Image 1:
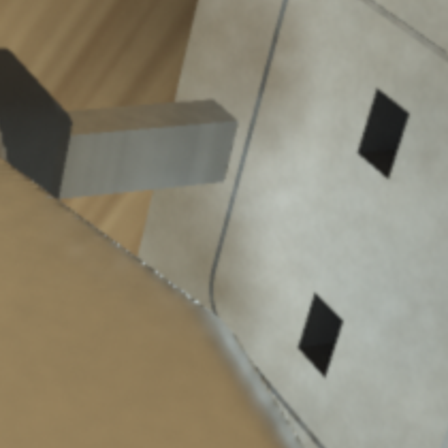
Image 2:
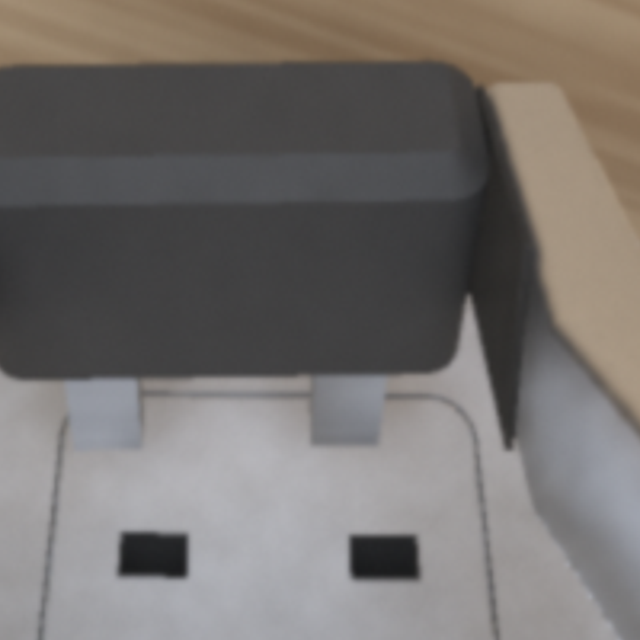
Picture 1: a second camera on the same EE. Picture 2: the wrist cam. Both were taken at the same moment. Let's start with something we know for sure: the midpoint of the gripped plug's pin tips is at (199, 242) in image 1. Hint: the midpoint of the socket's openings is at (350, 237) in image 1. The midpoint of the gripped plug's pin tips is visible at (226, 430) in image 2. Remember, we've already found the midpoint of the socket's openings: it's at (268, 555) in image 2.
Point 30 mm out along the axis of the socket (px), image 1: (53, 275)
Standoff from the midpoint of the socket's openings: 10.6 mm
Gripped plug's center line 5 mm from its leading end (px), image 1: (152, 247)

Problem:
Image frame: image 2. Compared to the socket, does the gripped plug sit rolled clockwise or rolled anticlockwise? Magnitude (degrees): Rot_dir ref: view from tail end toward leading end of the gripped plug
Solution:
1° anticlockwise
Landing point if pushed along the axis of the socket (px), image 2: (227, 484)
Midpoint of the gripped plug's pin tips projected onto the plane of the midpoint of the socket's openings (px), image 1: (294, 230)
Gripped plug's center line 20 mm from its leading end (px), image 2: (225, 311)

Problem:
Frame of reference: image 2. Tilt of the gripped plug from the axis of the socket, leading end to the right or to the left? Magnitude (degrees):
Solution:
0°

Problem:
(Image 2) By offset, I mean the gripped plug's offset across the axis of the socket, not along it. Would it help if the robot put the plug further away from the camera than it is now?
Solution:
No

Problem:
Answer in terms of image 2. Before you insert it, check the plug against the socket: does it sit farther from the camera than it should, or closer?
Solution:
Farther
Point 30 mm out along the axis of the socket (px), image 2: (274, 392)

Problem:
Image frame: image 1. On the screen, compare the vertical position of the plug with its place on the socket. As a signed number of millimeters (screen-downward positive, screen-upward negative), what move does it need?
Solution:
+1.3 mm

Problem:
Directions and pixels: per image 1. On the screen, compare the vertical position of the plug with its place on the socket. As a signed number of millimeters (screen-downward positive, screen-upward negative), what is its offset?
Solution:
-1.3 mm
